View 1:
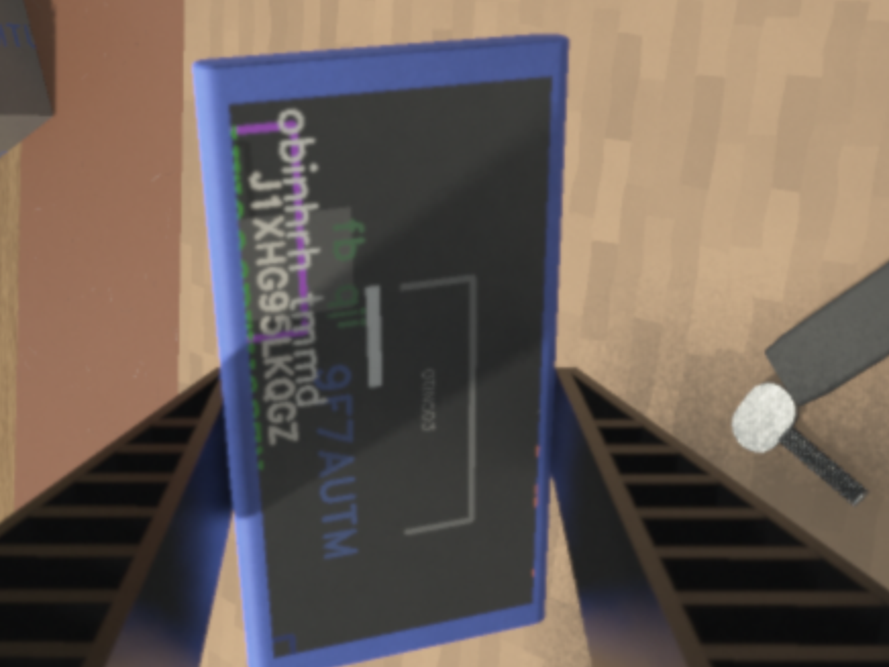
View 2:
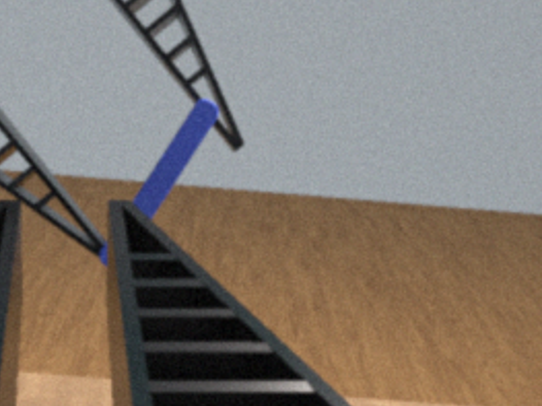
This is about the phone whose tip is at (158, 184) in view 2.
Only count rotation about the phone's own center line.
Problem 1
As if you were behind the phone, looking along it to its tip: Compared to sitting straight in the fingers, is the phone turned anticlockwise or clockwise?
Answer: Clockwise

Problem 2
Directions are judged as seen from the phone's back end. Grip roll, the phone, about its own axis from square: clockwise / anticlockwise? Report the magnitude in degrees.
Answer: Clockwise, 18°

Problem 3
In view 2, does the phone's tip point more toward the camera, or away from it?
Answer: Toward

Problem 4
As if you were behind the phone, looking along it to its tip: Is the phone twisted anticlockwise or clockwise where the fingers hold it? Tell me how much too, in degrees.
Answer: Clockwise, 18°
